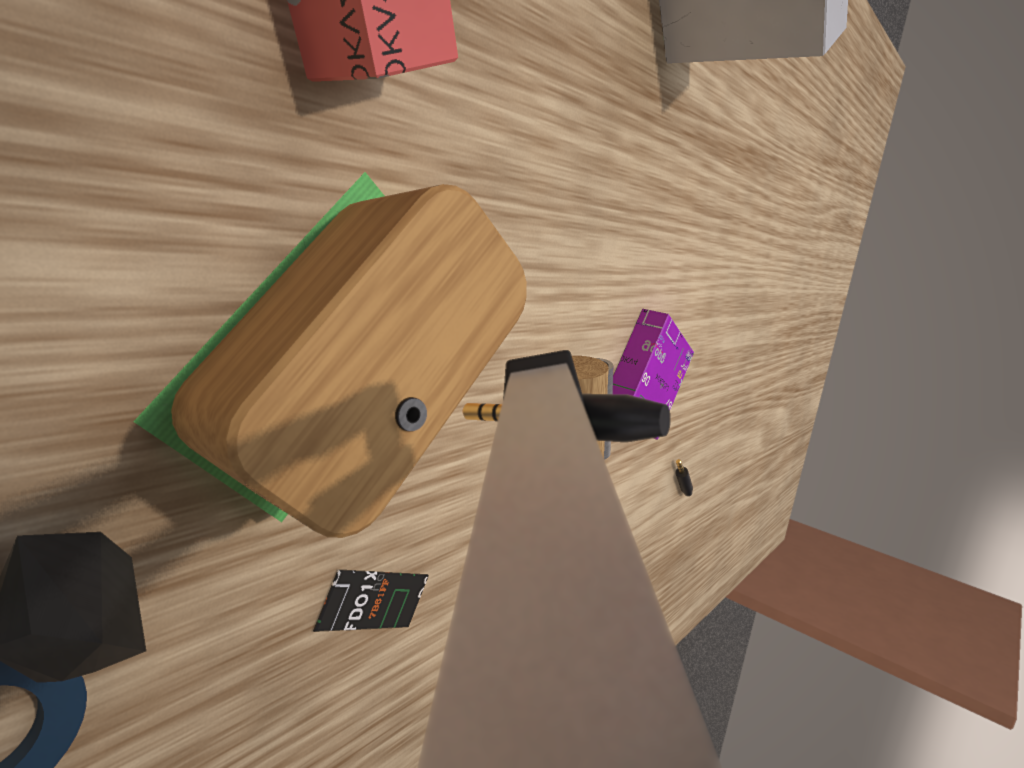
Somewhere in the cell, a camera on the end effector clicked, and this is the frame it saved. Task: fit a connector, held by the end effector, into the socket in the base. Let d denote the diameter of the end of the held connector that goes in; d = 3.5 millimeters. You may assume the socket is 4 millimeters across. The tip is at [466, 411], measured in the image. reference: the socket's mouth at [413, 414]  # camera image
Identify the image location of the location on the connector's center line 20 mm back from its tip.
[550, 415]
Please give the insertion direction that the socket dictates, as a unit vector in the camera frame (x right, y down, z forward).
[-0.66, -0.11, 0.74]
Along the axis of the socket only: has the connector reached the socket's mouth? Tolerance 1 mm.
No
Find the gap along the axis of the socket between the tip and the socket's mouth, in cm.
2.27 cm
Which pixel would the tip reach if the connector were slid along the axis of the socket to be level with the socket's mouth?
[407, 397]
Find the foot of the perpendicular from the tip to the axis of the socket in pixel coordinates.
[472, 430]
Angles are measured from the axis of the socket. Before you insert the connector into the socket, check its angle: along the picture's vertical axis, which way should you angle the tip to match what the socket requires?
Up
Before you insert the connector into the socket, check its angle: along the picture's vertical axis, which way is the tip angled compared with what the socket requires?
Down
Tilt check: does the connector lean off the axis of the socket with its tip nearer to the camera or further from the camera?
Nearer
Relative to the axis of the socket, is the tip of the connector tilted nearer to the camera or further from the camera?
Nearer
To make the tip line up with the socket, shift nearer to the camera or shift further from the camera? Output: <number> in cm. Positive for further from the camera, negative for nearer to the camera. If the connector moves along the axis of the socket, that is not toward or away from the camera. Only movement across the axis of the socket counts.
0.29
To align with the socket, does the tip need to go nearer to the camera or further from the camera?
Further
